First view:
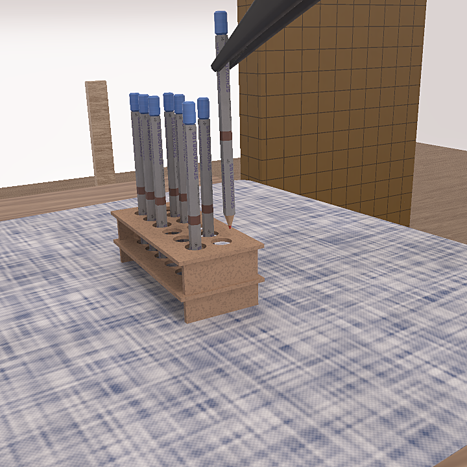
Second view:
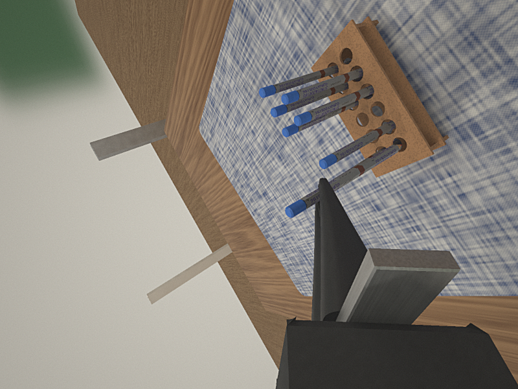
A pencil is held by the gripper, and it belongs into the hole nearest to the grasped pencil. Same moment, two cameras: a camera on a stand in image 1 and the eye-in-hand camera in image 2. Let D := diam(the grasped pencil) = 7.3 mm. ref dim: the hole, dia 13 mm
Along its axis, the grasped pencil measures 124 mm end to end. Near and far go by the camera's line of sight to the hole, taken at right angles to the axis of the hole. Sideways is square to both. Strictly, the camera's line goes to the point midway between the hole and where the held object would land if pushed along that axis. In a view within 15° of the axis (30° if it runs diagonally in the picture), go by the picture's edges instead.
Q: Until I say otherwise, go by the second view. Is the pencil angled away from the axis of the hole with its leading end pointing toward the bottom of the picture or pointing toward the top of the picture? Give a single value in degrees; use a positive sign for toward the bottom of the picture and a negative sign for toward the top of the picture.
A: +1
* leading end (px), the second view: [401, 144]
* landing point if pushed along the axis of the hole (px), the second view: [405, 142]
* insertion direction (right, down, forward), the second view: [0.77, -0.43, 0.47]
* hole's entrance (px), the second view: [398, 144]
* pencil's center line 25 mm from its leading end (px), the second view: [383, 155]
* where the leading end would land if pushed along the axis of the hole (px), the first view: [230, 239]
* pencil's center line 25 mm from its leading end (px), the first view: [228, 188]
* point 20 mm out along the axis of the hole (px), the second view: [386, 153]
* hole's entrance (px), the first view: [221, 241]
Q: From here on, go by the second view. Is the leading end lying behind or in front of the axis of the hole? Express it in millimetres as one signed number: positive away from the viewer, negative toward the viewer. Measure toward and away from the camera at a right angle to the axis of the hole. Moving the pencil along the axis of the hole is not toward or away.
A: -6.0
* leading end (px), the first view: [230, 228]
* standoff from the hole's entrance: 7.0 mm
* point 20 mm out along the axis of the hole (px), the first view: [220, 209]
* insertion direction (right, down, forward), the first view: [0.02, 0.95, 0.31]
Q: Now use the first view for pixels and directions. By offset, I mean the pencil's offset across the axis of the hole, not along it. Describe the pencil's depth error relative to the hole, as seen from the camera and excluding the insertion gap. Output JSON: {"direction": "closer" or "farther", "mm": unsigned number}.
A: {"direction": "farther", "mm": 2.6}
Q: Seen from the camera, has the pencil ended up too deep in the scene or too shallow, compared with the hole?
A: Too deep
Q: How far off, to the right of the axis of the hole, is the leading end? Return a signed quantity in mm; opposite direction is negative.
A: +5.5
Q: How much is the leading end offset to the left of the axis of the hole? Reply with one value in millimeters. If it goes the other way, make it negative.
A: -5.5
